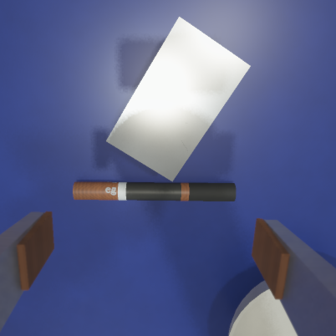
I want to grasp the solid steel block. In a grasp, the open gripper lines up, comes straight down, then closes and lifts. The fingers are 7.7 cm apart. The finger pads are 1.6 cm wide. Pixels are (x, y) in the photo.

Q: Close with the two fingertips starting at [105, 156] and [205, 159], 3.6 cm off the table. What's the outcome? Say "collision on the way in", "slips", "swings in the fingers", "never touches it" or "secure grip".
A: slips
